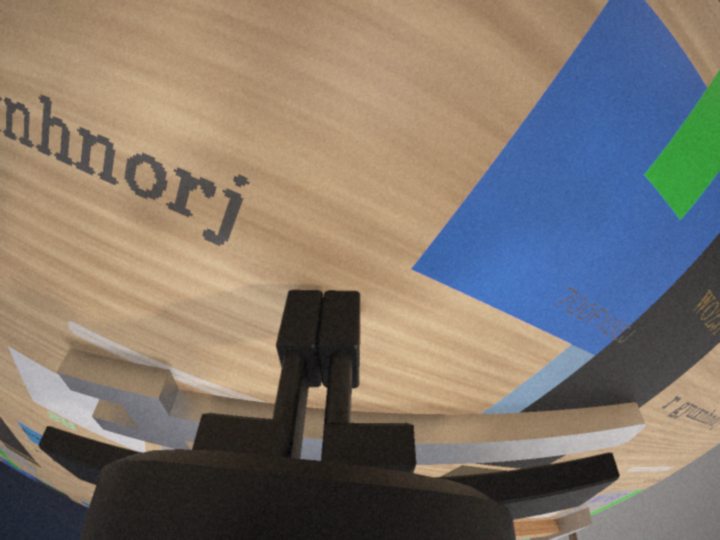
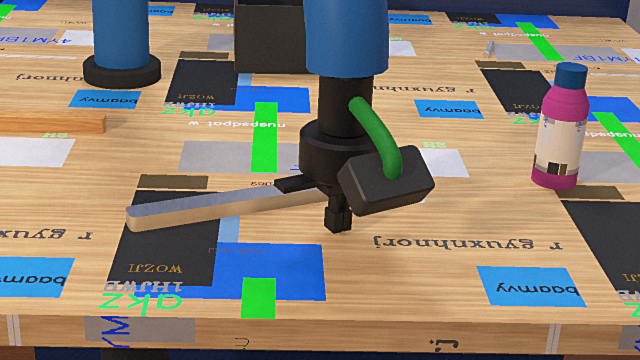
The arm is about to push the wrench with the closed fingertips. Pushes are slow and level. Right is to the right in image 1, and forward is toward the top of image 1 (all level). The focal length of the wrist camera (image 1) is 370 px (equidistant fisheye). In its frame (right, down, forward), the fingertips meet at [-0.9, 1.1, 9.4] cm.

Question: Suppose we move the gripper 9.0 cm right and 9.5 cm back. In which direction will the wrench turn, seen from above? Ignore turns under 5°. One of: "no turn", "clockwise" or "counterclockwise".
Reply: clockwise
